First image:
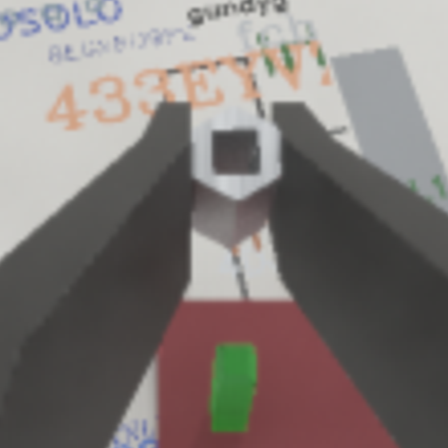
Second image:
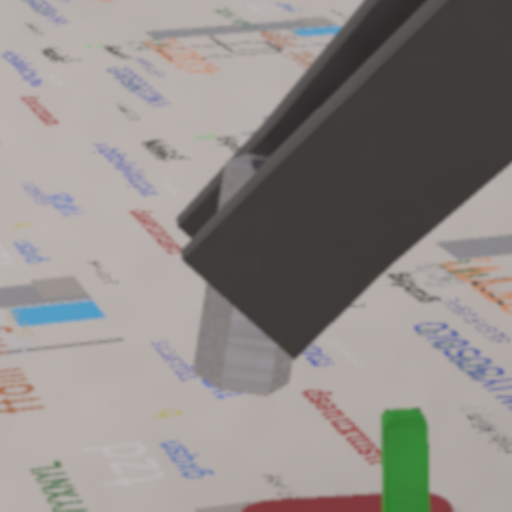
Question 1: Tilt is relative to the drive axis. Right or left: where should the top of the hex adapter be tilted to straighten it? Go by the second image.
left
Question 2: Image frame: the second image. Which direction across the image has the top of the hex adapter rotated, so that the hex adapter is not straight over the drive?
Right
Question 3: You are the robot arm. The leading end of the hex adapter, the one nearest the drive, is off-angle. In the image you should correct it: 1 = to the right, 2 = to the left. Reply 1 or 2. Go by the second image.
1
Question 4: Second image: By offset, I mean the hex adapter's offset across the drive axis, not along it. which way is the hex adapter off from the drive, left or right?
left
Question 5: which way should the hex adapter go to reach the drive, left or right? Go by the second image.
right
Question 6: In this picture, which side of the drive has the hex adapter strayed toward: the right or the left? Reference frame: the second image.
It has strayed toward the left.
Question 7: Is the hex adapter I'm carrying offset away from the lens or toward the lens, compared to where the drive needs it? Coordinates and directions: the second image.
It's offset toward the lens.
